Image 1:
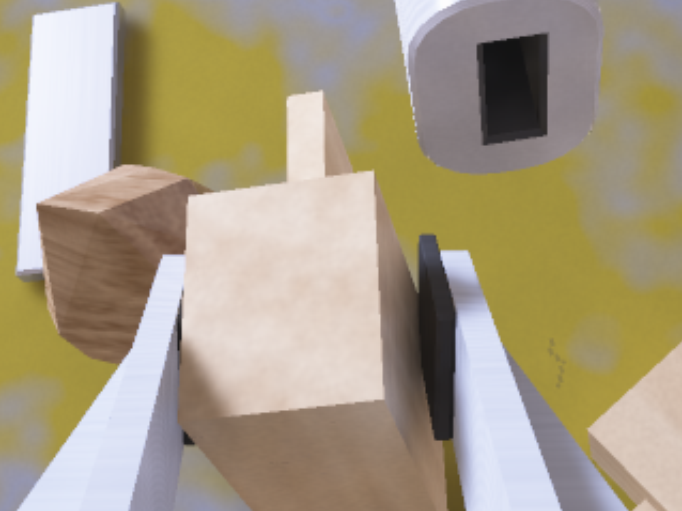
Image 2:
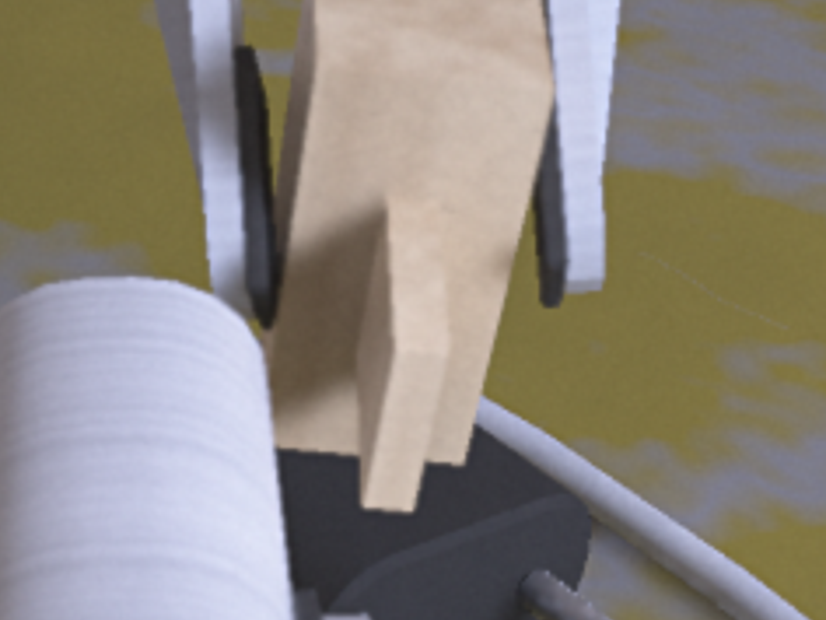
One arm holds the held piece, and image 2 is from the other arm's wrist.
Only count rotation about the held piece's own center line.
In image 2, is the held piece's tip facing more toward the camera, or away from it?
toward

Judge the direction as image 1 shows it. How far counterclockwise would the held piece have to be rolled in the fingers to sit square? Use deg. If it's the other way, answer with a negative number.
-13

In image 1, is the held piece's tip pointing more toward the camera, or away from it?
away
